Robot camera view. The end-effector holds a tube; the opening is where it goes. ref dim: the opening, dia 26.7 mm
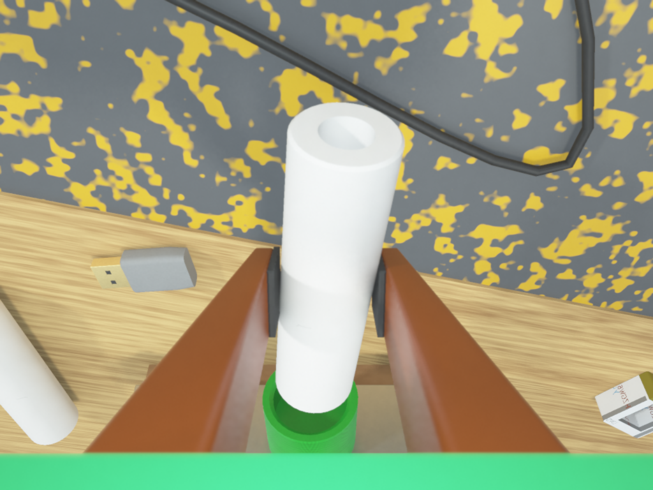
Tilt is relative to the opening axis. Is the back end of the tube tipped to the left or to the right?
right
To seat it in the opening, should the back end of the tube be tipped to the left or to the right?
left
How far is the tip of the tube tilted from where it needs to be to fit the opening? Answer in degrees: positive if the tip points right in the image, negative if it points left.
-5°
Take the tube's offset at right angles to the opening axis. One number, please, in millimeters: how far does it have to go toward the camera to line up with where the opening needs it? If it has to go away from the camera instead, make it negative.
-14 mm
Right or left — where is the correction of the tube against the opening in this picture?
Left
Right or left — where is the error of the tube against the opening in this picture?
Right
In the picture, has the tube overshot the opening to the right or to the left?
It has overshot to the right.
